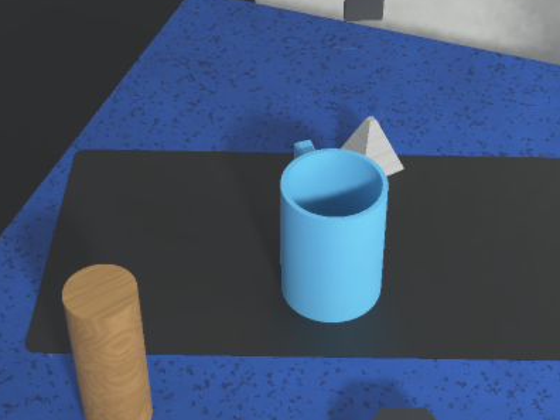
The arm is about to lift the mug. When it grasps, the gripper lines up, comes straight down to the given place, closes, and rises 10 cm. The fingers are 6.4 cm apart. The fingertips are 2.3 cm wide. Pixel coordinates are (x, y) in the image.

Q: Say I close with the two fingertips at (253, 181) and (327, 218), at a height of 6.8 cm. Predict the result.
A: It's held firmly, and lifts cleanly.
